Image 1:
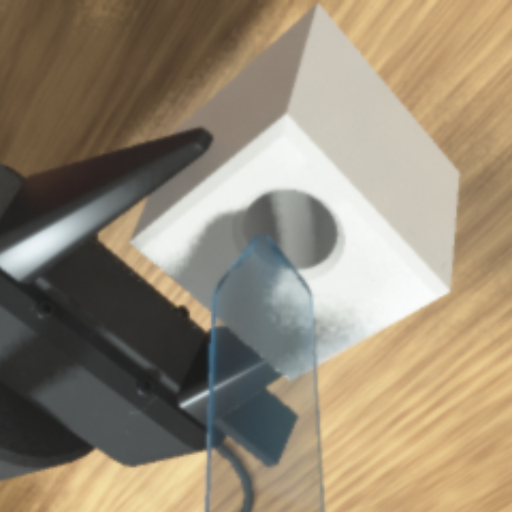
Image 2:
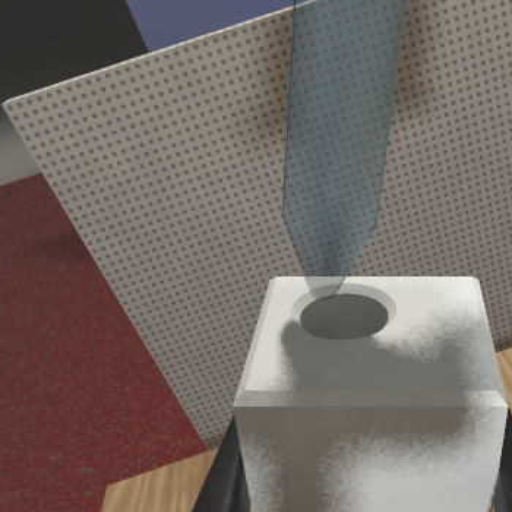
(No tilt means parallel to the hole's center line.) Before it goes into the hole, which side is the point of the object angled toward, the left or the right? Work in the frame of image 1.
It's angled toward the left.
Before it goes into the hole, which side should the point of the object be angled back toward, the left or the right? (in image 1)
It should be angled back toward the right.
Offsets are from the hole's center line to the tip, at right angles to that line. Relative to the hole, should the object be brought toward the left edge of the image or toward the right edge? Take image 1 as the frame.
It should be brought toward the right edge.
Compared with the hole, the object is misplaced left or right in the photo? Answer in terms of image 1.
Left
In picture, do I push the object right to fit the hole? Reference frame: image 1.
Yes
